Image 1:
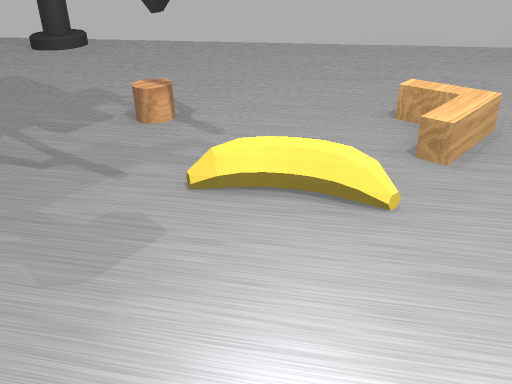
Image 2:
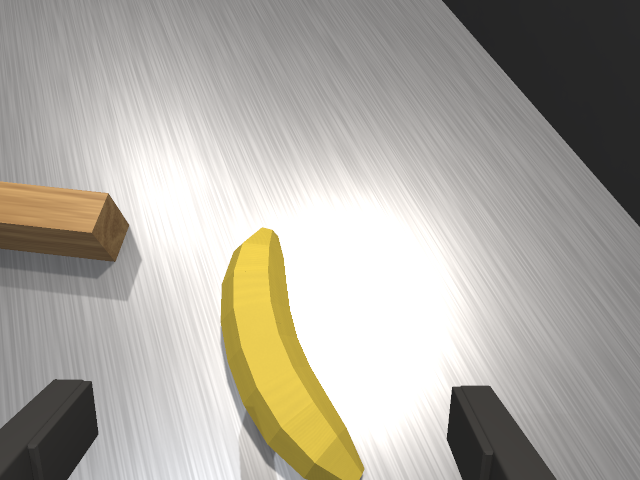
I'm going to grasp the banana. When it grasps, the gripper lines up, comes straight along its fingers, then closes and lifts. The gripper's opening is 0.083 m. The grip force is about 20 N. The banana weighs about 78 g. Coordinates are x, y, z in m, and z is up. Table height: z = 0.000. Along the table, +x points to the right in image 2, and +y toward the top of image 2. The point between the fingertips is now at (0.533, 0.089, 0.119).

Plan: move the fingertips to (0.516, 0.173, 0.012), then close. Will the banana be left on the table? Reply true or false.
false

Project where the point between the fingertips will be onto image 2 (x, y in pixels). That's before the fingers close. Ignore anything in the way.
(263, 278)

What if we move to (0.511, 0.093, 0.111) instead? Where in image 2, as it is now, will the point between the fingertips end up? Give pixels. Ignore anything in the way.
(190, 401)

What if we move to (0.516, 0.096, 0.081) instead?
(230, 410)
